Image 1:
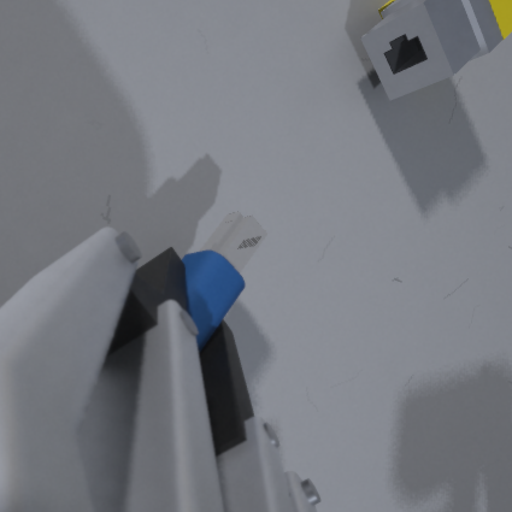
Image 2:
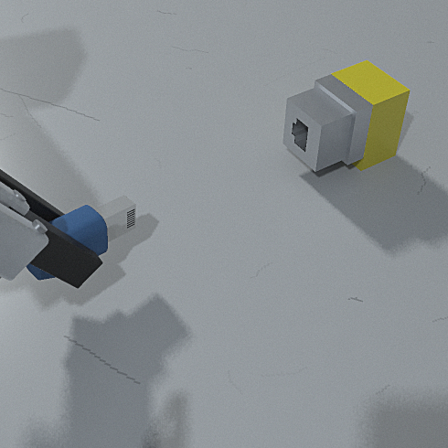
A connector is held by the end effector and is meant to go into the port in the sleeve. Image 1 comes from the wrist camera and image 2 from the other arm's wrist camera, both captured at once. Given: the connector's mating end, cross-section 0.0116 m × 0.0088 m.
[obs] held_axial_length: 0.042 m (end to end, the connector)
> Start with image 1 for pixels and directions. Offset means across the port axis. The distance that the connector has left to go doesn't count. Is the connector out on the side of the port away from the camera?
No
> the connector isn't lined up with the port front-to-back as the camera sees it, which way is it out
forward, toward the camera
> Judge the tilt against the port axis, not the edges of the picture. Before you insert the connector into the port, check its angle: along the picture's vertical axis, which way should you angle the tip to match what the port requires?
Down
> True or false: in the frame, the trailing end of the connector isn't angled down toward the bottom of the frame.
False
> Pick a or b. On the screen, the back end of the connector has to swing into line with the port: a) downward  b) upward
b
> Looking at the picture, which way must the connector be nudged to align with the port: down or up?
Up
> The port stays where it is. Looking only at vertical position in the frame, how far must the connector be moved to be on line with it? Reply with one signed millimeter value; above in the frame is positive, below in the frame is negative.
+5.7 mm
